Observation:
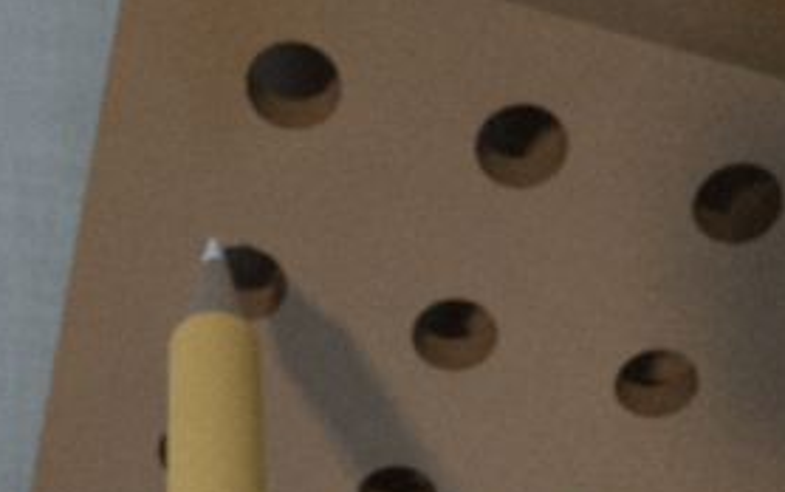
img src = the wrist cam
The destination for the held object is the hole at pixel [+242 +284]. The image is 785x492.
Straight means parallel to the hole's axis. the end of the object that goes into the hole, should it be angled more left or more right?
right
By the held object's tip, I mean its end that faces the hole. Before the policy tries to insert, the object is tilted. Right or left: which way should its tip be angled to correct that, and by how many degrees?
Right, 3.8 degrees
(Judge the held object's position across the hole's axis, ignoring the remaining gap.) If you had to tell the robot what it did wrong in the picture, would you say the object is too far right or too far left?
I'd say it's too far left.
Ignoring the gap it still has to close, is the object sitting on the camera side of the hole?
Yes
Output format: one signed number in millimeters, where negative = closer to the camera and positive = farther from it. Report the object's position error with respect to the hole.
-10.9
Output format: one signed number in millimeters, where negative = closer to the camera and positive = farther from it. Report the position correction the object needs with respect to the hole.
10.9
